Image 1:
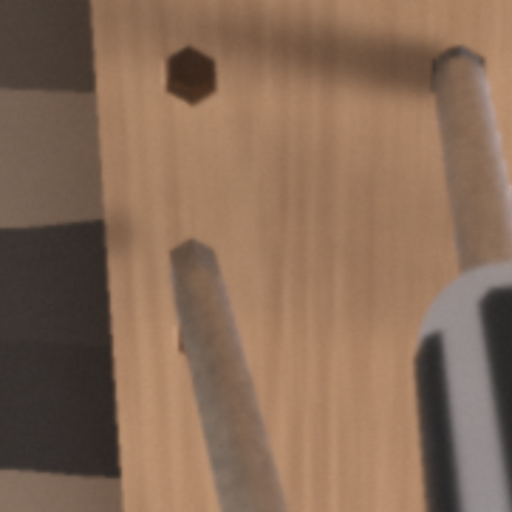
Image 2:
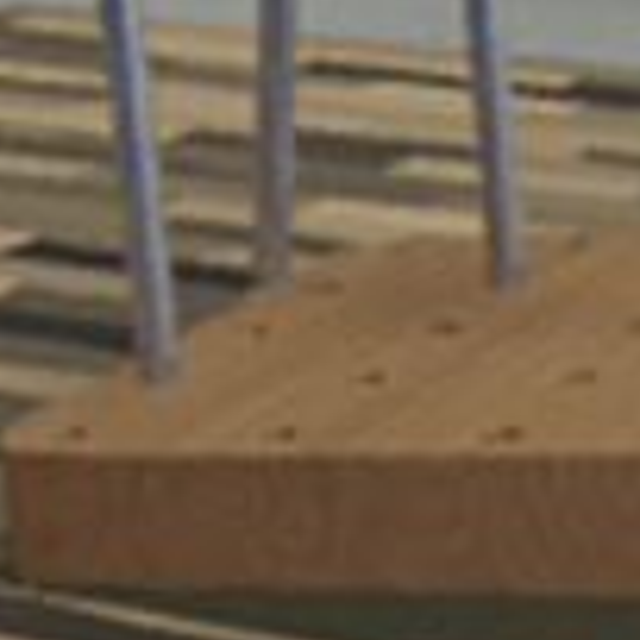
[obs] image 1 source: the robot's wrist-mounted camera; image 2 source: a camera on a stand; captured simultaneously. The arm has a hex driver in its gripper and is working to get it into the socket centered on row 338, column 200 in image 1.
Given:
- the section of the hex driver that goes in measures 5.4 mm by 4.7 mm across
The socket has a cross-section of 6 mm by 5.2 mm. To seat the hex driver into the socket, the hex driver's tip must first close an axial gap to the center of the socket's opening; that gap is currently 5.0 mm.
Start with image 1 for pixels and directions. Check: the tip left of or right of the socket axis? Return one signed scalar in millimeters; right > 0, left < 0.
-2.0
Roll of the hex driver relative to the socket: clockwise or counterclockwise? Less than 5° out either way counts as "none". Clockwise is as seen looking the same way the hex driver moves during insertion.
none
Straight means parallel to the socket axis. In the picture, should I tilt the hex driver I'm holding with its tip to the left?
No
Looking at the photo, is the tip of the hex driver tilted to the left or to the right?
To the left.
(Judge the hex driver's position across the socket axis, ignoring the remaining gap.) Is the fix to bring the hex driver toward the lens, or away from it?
Away from the lens, 9.9 mm.
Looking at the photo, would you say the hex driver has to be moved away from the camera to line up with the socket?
Yes
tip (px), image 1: x=191, y=262
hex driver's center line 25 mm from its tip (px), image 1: x=213, y=349
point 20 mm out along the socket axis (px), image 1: x=191, y=409
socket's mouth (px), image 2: x=247, y=331
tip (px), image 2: x=271, y=280
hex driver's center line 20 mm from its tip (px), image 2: x=274, y=136
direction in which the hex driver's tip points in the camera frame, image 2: [0.00, 0.96, 0.28]
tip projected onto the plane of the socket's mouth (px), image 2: x=275, y=315
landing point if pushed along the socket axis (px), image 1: x=194, y=247
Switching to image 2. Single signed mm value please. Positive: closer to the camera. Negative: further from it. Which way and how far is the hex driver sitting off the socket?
-9.3
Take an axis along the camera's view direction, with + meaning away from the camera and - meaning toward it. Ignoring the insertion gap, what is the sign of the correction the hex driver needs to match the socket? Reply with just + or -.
-
